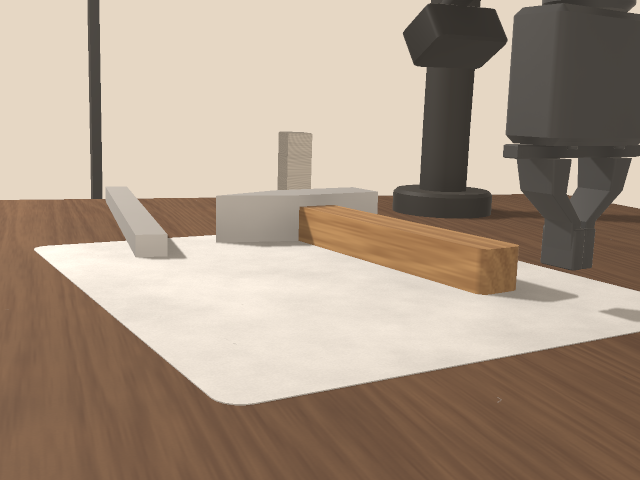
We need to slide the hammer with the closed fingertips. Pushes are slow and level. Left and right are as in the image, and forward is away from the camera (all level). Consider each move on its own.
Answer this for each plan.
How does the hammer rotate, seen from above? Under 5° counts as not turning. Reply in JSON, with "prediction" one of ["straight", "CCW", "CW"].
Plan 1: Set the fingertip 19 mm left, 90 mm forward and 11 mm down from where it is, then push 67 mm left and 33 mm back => {"prediction": "CW"}
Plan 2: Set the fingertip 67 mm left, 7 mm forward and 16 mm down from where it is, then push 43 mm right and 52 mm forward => {"prediction": "CCW"}
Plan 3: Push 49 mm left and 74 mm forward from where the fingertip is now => {"prediction": "straight"}
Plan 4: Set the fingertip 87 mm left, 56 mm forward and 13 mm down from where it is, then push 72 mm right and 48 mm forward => {"prediction": "CCW"}
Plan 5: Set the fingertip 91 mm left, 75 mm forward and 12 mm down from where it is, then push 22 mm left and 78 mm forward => {"prediction": "CCW"}
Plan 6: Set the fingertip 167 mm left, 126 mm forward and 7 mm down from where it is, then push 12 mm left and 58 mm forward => {"prediction": "CW"}
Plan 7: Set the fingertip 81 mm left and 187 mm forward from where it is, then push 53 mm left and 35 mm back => {"prediction": "CW"}
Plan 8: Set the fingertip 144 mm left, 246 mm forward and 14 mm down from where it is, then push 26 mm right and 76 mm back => {"prediction": "straight"}
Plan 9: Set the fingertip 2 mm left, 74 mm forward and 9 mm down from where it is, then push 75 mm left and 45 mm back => {"prediction": "CW"}
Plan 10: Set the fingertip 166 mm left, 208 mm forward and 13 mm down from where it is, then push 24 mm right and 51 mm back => {"prediction": "CCW"}
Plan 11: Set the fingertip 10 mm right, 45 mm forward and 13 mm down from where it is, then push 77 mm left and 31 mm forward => {"prediction": "CW"}
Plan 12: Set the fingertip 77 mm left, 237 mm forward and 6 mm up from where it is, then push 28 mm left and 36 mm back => {"prediction": "straight"}
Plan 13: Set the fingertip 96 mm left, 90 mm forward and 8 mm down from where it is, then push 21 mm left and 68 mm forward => {"prediction": "CCW"}
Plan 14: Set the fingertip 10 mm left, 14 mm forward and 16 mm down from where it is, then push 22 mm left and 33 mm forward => {"prediction": "straight"}
